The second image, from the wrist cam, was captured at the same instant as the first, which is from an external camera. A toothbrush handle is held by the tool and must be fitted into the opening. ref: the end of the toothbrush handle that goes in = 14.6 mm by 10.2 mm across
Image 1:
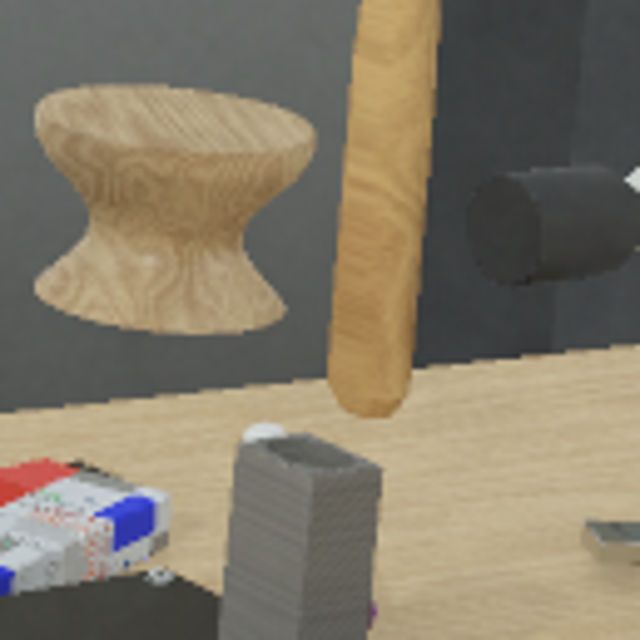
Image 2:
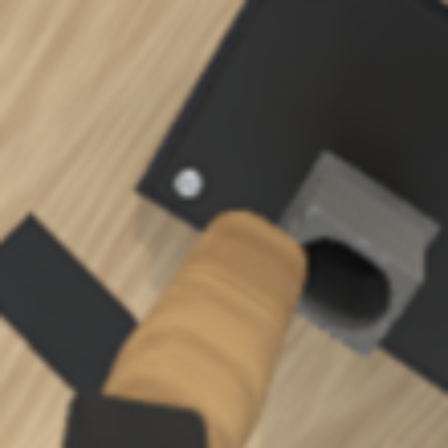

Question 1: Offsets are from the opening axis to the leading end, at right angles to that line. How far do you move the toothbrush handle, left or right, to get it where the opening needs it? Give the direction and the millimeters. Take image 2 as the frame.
11.1 mm right
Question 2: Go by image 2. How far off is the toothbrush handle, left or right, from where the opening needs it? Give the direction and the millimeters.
11.1 mm left
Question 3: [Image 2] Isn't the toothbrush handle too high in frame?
Yes
